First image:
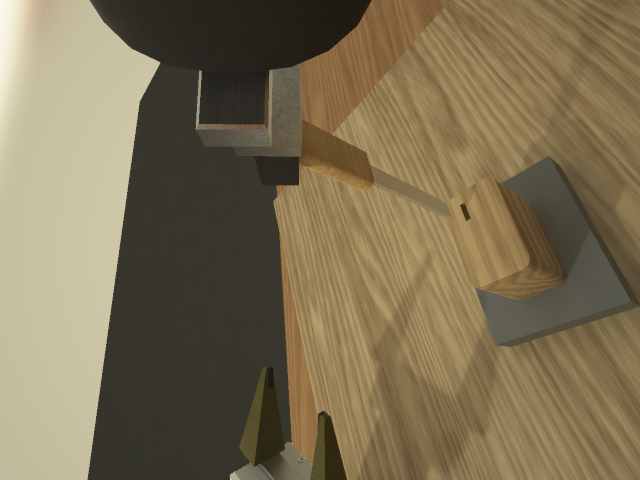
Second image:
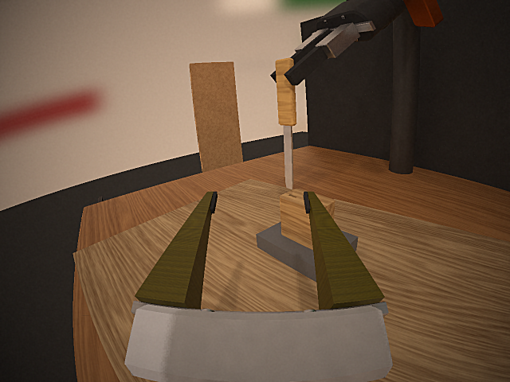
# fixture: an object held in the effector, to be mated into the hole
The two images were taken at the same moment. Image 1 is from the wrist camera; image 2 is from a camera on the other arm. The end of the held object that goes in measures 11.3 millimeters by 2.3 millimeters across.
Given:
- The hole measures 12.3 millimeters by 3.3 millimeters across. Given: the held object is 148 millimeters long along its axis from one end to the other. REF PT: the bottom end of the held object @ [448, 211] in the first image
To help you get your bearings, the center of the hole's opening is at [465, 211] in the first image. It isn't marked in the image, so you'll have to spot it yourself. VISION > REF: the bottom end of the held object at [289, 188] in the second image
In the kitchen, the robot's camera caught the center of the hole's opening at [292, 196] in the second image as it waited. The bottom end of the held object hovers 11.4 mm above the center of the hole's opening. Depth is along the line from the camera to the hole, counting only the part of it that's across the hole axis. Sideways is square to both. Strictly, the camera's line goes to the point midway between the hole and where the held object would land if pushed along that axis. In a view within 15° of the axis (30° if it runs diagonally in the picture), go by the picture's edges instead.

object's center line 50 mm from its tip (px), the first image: [397, 187]
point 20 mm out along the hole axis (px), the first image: [447, 202]
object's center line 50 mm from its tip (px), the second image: [288, 147]
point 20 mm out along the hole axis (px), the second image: [292, 180]
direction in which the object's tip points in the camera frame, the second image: [0.06, 0.93, 0.36]
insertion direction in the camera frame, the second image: [0.08, 0.93, 0.35]
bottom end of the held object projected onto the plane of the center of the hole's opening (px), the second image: [289, 197]
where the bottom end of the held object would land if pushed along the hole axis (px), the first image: [458, 216]

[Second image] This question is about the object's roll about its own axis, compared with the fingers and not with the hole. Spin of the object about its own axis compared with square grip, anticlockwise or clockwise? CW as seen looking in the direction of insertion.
anticlockwise

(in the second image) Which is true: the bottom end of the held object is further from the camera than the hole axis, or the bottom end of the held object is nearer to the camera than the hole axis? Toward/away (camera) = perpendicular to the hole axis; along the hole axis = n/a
nearer

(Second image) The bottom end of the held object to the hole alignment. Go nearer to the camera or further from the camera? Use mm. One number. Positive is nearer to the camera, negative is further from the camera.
-3.8

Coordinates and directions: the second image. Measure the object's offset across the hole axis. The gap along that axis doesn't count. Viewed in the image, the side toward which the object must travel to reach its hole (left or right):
Right

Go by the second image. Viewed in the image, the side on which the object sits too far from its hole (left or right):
Left

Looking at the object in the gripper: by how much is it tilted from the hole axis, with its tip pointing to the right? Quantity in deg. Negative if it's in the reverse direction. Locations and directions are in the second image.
-1

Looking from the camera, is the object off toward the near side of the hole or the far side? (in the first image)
Far side

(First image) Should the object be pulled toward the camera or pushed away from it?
pulled
